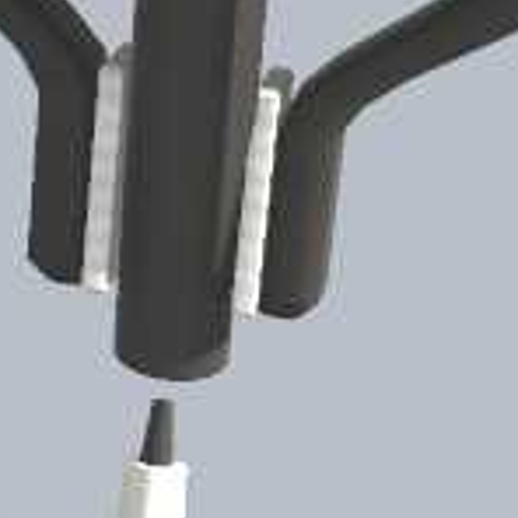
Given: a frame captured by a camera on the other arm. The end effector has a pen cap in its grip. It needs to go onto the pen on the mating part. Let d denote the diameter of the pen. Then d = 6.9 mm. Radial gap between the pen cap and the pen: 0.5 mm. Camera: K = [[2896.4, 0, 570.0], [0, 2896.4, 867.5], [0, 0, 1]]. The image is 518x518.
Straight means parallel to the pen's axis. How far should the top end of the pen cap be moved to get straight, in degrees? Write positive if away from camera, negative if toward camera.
+17°

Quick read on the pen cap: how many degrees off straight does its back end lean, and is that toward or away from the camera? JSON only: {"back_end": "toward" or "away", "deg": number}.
{"back_end": "toward", "deg": 17}

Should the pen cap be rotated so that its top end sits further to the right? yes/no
yes
